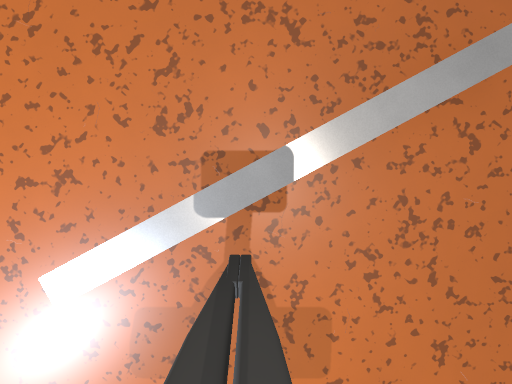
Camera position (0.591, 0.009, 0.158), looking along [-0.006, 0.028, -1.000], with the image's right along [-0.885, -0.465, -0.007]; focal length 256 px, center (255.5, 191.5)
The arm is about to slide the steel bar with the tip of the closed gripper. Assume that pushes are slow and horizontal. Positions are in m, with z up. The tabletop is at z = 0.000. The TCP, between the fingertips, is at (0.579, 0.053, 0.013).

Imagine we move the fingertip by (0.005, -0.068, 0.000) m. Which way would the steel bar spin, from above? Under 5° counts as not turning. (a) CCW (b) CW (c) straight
c
